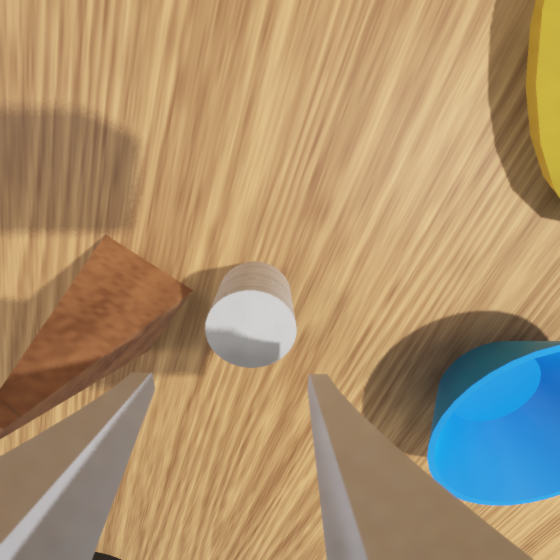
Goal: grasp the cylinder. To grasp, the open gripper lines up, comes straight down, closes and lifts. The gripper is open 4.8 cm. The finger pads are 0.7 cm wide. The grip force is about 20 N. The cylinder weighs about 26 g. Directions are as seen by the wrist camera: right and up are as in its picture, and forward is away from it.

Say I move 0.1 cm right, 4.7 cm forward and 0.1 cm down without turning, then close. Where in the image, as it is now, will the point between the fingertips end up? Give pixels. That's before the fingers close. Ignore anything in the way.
(251, 347)

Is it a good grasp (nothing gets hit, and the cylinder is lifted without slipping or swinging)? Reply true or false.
false

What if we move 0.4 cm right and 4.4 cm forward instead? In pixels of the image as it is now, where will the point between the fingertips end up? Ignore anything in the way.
(256, 346)

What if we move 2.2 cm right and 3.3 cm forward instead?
(296, 352)

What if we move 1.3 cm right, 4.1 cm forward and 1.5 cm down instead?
(276, 379)

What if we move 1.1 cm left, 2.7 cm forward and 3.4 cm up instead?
(217, 273)
